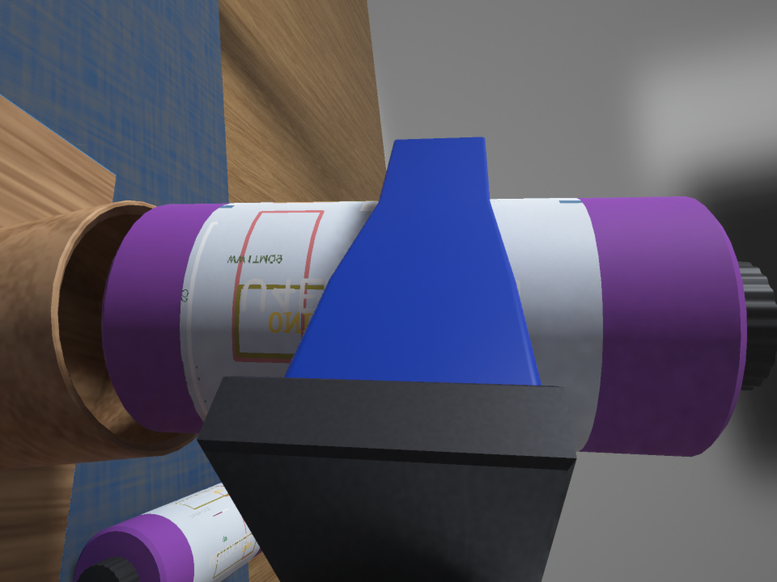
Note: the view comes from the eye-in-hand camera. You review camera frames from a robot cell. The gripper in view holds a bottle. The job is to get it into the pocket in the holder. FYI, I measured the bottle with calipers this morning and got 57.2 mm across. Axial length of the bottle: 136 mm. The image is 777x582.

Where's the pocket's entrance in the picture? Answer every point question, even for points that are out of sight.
(161, 325)

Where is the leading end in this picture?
(170, 316)

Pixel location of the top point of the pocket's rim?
(143, 213)

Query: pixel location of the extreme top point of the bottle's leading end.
(169, 213)

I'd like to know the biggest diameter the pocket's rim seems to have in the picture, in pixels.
232 px

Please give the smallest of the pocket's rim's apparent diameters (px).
156 px

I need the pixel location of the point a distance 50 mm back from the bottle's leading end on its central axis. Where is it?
(362, 319)

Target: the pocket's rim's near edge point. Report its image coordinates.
(68, 341)

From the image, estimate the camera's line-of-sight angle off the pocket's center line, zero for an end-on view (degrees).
53 degrees

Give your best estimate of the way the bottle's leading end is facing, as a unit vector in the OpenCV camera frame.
[-0.99, -0.01, 0.14]

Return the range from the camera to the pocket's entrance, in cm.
15.5 cm

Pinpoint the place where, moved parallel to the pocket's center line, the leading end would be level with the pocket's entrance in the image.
(148, 320)

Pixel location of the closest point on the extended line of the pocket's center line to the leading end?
(183, 321)

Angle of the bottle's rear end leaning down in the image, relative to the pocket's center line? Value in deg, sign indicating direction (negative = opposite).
9

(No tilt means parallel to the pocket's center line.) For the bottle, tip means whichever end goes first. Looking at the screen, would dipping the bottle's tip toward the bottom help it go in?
Yes

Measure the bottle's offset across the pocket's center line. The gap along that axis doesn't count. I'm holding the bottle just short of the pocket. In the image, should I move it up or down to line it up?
down

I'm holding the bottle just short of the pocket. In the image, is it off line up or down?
up

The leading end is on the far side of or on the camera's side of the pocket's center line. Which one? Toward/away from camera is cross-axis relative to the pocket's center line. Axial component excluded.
Camera's side

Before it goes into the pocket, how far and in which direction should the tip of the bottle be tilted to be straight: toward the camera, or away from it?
6° away from the camera
